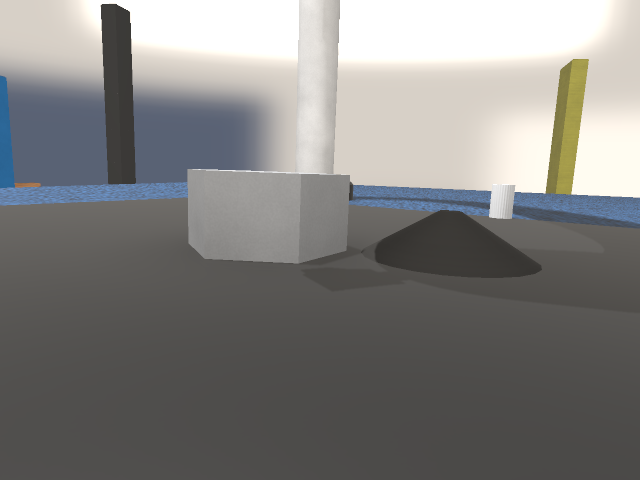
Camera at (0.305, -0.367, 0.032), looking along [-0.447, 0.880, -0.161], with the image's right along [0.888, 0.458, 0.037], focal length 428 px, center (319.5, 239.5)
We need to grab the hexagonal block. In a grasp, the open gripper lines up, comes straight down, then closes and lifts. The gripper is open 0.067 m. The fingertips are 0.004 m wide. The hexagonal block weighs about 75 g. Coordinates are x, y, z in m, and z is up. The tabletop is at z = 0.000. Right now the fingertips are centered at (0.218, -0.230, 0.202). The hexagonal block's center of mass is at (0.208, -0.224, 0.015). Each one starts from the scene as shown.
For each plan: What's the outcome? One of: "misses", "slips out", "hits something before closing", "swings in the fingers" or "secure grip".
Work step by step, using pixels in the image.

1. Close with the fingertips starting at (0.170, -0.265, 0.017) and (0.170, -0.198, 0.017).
Open fingertips: (112, 203) and (232, 196)
Their height above the table: 0.017 m
Way in: clear.
Between the pads: nothing. They close 0.006 m to the side of it.
Answer: misses

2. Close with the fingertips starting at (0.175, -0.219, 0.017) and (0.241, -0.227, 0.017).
Open fingertips: (211, 198) and (340, 210)
Their height above the table: 0.017 m
Way in: clear.
The fingers overlap it by 0.013 m from their tips.
Width at the pads: 0.055 m
Once gripped, the pads press on it head-on.
Weight: about 75 g
Center of mass: (267, 209), 0.002 m horizontally from the middle of where it's gripped
The pads can hold that.
Answer: secure grip

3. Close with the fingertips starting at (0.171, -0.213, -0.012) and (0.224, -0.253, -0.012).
Open fingertips: (214, 260) and (256, 300)
Their height above the table: -0.012 m
Way in: a finger hits the table at (217, 232).
Answer: hits something before closing

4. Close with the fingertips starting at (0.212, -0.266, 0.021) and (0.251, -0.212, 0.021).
Open fingertips: (201, 202) and (380, 201)
Their height above the table: 0.021 m
Way in: clear.
The fingers overlap it by 0.010 m from their tips.
They meet a corner or a slope.
That's too steep for friction to hold.
Answer: slips out

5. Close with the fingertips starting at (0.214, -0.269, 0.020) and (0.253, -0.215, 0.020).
Open fingertips: (198, 206) and (382, 205)
Their height above the table: 0.020 m
Way in: clear.
The fingers overlap it by 0.011 m from their tips.
They meet a corner or a slope.
That's too steep for friction to hold.
Answer: slips out

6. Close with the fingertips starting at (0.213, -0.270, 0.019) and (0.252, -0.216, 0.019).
Open fingertips: (194, 207) and (379, 206)
Their height above the table: 0.019 m
Way in: clear.
The fingers overlap it by 0.011 m from their tips.
They meet a corner or a slope.
That's too steep for friction to hold.
Answer: slips out

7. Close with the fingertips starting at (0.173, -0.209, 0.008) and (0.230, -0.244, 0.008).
Open fingertips: (222, 218) and (289, 240)
Their height above the table: 0.008 m
Way in: a finger hits the hexagonal block at (301, 173).
Answer: hits something before closing

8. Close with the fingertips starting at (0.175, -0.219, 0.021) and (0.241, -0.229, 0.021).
Open fingertips: (212, 191) and (338, 202)
Their height above the table: 0.021 m
Way in: clear.
The fingers overlap it by 0.009 m from their tips.
Width at the pads: 0.055 m
Once gripped, the pads press on it head-on.
Weight: about 75 g
Center of mass: (267, 209), 0.002 m horizontally from the middle of where it's gripped
The pads can hold that.
Answer: secure grip
